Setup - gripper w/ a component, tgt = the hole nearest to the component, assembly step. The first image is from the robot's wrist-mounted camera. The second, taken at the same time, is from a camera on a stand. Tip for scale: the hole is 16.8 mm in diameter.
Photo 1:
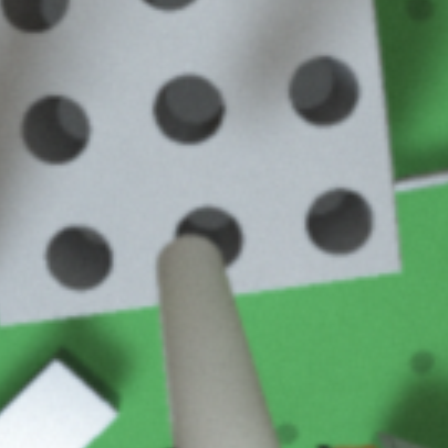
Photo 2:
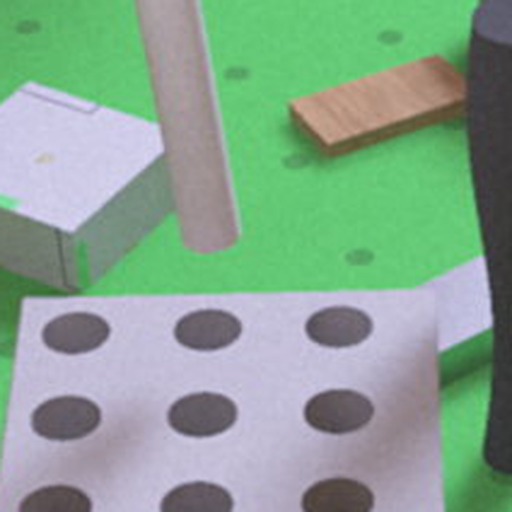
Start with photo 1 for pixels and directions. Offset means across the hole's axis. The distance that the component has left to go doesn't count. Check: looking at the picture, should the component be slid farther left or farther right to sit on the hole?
Farther right
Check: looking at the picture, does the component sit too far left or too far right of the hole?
Too far left
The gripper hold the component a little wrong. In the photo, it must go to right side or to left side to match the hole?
Right side
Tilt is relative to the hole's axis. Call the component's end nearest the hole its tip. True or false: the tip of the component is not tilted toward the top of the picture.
False
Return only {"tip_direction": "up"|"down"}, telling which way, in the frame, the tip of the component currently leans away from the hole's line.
{"tip_direction": "up"}
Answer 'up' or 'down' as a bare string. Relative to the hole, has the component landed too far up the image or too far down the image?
up
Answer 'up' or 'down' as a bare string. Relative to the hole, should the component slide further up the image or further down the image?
down
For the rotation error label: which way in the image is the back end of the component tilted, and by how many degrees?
Right, 5.8°
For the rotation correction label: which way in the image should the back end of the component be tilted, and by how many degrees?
Left, 5.8°
